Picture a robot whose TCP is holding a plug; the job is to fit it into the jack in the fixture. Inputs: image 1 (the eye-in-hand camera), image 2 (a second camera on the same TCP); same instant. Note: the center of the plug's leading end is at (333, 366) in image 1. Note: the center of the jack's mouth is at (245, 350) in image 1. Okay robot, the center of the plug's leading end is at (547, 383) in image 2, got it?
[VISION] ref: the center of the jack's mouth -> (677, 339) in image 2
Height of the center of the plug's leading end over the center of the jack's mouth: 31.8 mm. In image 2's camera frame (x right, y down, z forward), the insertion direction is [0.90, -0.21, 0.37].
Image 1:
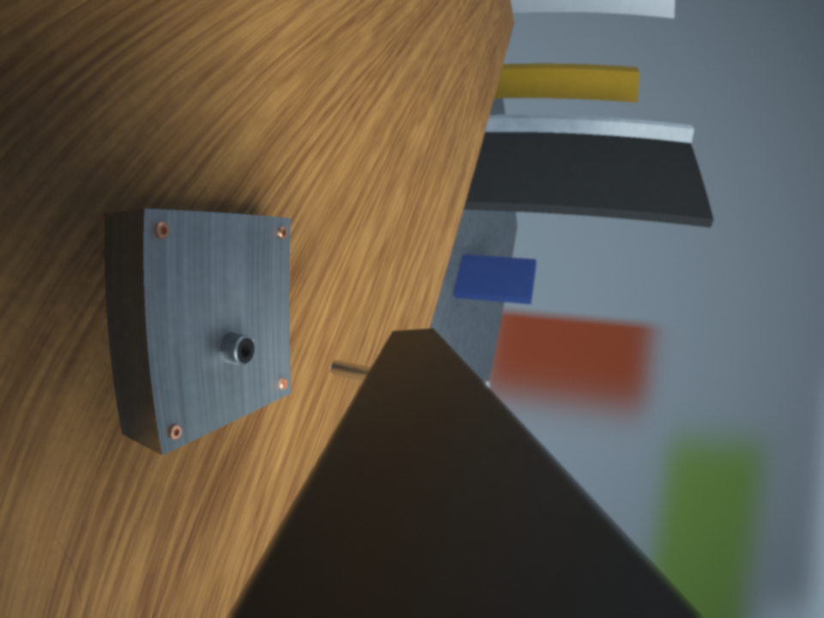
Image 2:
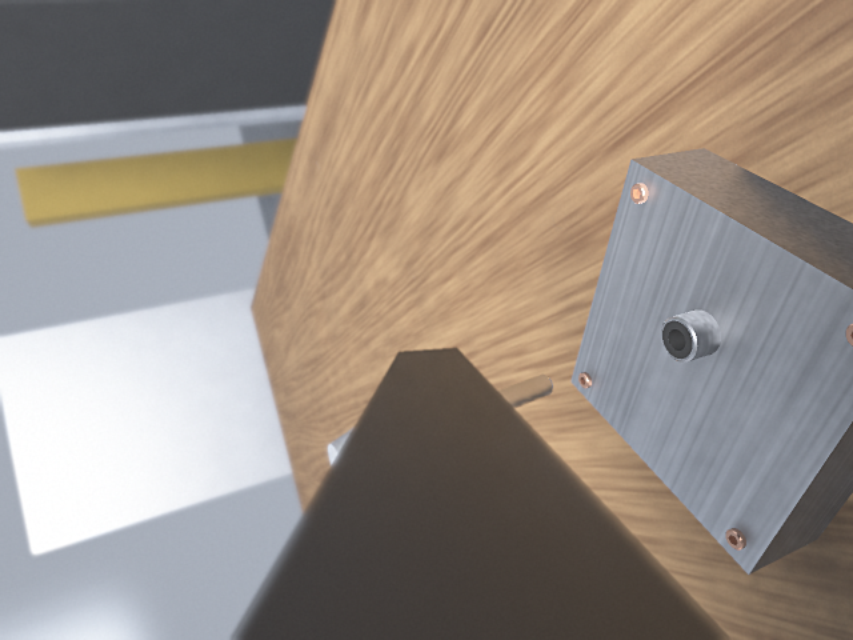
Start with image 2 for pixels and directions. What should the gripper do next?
Swing the plug's rear end 4° up in the image and 3° away from the camera, pivoting on its tip. Move the plug 0.9 mm up in the image. Then push it straight in.
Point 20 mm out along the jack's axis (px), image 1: (298, 360)
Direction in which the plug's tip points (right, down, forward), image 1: [-0.90, -0.10, 0.42]
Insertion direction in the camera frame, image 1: [-0.93, -0.09, 0.34]
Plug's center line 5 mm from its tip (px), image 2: (526, 392)
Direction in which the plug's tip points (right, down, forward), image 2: [0.87, -0.26, 0.43]
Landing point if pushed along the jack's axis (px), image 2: (679, 343)
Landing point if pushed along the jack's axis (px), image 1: (243, 350)
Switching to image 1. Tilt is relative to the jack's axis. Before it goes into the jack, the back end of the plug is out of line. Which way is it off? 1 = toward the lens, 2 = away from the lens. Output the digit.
1
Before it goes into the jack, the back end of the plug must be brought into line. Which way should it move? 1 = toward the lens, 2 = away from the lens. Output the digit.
2
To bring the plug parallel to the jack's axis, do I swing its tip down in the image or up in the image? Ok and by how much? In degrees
2° down
